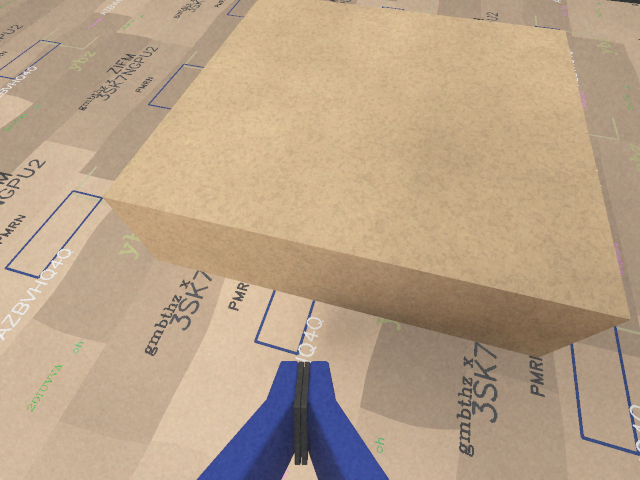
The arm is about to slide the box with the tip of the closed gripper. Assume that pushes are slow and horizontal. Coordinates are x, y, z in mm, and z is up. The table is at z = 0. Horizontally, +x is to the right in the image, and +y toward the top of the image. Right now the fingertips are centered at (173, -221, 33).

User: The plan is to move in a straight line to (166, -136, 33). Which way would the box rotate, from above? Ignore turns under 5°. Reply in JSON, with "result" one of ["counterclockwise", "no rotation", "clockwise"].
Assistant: {"result": "clockwise"}
